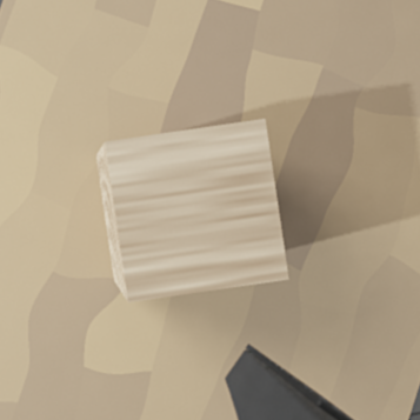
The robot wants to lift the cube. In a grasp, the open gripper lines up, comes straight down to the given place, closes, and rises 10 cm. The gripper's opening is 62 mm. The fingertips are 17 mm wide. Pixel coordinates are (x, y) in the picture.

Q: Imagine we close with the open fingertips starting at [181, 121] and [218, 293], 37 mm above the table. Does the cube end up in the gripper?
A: Yes
